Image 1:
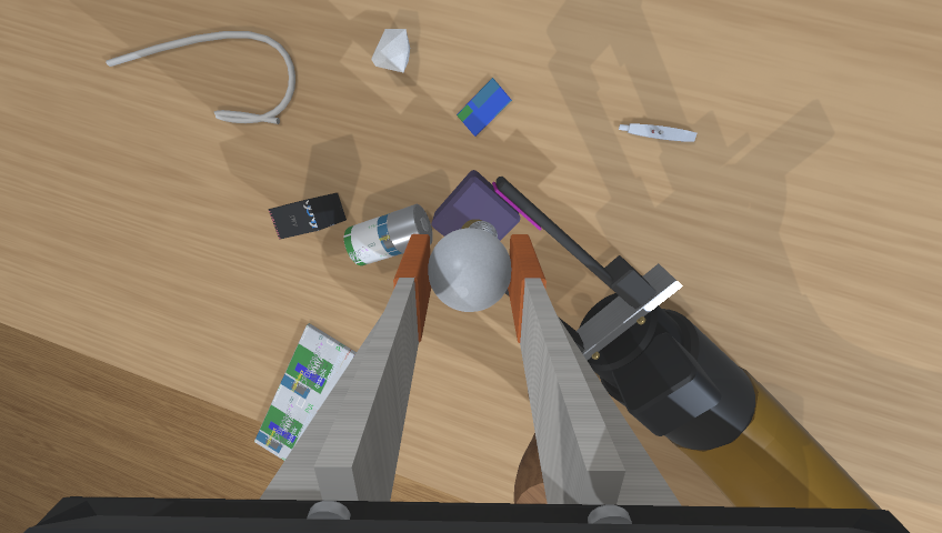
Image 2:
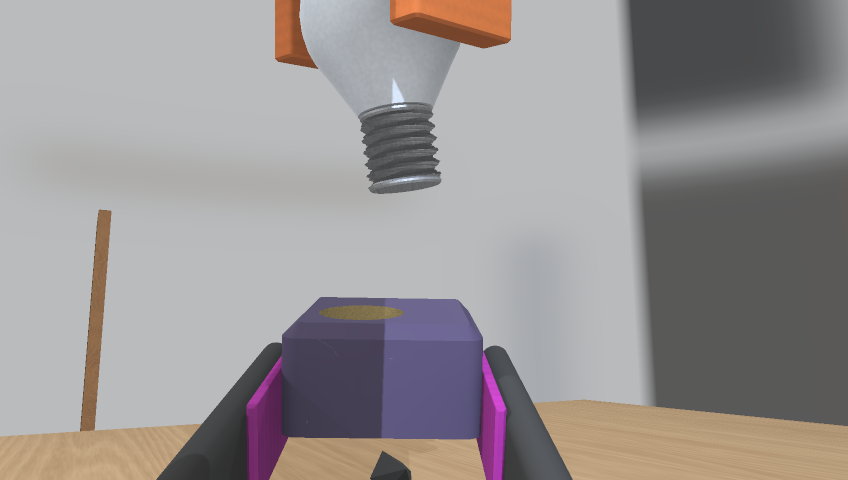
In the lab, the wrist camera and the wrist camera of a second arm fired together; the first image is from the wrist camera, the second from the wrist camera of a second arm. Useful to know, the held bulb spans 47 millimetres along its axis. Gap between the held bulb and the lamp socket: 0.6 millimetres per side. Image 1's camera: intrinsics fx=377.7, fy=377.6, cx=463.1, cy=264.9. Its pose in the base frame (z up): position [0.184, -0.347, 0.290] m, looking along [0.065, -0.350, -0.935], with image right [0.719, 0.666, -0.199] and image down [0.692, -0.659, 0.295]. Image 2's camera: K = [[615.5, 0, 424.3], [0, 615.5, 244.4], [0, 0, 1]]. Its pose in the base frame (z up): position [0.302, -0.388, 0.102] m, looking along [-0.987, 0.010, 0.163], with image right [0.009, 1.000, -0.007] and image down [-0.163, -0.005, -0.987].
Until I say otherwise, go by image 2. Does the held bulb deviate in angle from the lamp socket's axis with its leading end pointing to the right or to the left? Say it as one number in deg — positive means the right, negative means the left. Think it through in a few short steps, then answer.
Leading end at (405, 187)
30 mm back along its center line: (384, 27)
If it were straight, that would be at (408, 21)
The difference has a component of 24.4 px to the left
At about 5.47 px/mm, that's 24.4 / 5.47 = 4.5 mm
Its tail end leans asin(4.5 / 30) = 9° that way, so its leading end points to the right
So: +9
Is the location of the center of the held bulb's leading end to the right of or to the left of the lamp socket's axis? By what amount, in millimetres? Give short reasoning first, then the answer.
Leading end at (405, 187), lamp socket at (361, 312)
Gap along the axis ≈ 22.7 mm
Pushed straight in, it lands at (403, 309)
Its miss has a component of 41.8 px to the right
Scale that way ≈ 5.46 px/mm
Offset = 41.8 / 5.46 = 7.7 mm
So: Right, 7.7 mm
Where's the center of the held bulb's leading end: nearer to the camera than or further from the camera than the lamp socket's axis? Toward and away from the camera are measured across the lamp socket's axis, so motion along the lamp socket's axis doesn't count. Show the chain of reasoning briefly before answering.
Image 2: leading end at (405, 187), lamp socket at (361, 312)
Image 1: leading end at (482, 235), lamp socket at (475, 233)
Let g be the gap along the axis, d the offset away from image 2's camera, and s the offset to the right in image 2
s ≈ 7.6 mm
In image 2 it looks 22.8 mm out along the axis: 0.99 g + 0.17 d - 0.01 s = 22.8
In image 1 it looks 2.9 mm across the axis (right is positive): -0.75 d + 0.66 s = 2.9
Solving: g = 22.6 mm, d = 2.8 mm
So: Further
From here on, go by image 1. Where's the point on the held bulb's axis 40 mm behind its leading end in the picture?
(465, 281)
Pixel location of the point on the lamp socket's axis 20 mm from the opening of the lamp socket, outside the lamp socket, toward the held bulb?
(476, 249)
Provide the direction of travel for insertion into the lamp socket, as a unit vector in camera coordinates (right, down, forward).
[0.02, -0.43, 0.90]
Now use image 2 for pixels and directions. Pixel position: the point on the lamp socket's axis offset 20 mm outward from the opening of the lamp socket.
(363, 201)
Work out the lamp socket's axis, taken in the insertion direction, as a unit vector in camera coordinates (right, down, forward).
[-0.02, 1.00, 0.06]
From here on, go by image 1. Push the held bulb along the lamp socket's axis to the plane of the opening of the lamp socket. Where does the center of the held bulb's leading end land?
(480, 218)
